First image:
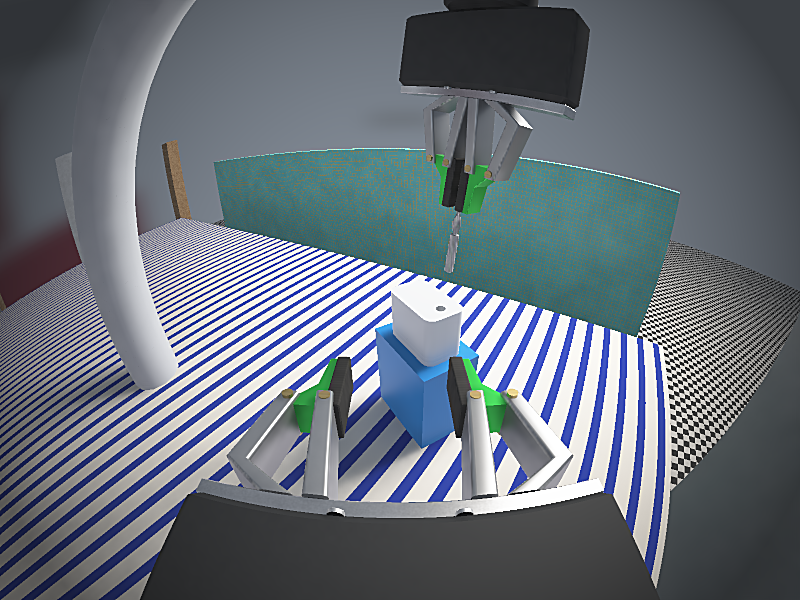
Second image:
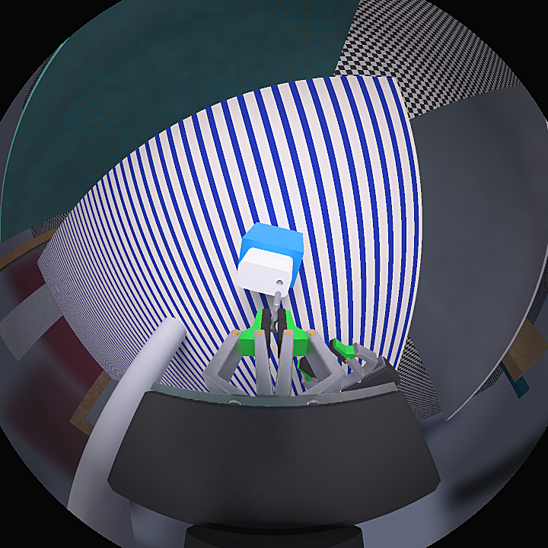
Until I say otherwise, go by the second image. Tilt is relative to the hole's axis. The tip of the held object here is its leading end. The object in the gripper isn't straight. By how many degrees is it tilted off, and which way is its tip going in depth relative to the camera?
8.6°, tip away from the camera

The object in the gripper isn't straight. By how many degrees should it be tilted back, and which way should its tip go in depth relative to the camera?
8.6°, tip toward the camera

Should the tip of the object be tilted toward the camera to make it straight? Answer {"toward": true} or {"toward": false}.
{"toward": true}

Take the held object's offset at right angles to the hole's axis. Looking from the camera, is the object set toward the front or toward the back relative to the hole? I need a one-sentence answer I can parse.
It is set toward the front.

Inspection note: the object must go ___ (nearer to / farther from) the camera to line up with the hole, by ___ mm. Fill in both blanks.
Farther from, 5.6 mm
